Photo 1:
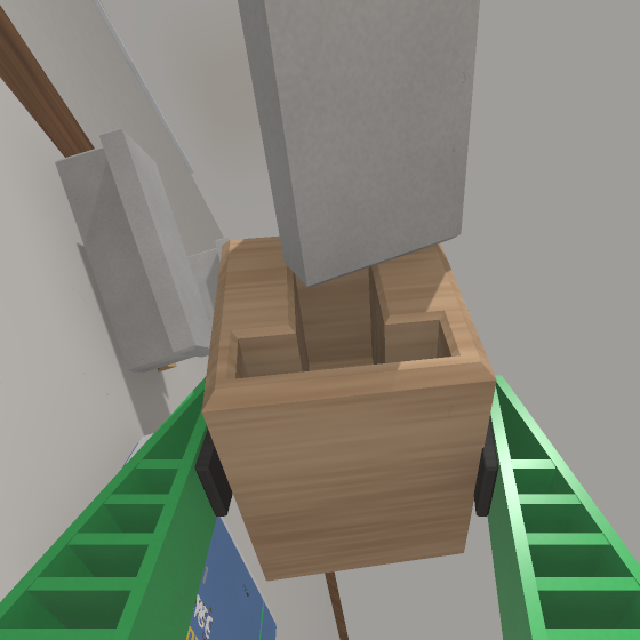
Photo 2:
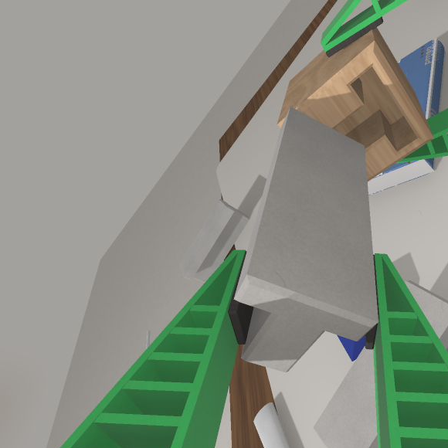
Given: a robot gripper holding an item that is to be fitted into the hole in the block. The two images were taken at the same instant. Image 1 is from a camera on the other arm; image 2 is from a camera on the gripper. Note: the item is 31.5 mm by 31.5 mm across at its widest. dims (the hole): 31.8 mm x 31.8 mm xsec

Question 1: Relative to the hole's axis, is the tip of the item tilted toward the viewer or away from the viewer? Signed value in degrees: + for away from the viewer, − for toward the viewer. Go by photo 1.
-1
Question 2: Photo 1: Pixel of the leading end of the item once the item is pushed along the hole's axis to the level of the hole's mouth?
[345, 231]
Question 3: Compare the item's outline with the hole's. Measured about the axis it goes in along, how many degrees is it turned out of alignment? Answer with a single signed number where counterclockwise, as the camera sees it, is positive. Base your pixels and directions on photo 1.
+24 degrees
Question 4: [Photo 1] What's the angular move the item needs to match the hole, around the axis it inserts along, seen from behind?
24 degrees clockwise
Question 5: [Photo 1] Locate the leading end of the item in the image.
[345, 228]
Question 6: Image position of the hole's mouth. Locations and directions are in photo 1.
[336, 299]
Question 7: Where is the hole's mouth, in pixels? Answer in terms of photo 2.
[360, 132]
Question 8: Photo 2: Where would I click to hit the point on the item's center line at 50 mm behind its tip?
[300, 239]
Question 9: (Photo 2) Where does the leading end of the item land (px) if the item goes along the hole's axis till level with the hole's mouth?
[310, 158]
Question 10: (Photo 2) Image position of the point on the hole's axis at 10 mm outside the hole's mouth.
[361, 144]
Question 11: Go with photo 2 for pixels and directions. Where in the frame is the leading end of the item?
[310, 159]
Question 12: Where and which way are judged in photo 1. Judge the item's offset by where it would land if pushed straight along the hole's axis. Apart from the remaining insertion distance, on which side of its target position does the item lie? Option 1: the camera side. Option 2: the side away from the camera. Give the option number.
2
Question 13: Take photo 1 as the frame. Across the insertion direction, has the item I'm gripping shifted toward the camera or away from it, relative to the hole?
It has shifted away from the camera.
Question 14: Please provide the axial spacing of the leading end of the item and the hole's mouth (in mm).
0.5 mm
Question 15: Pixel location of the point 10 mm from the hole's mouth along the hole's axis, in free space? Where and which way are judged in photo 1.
[331, 243]
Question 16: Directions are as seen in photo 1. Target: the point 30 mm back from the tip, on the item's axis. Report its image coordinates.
[330, 44]
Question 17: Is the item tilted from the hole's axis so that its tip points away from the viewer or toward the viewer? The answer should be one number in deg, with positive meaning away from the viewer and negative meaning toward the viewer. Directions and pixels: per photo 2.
-1
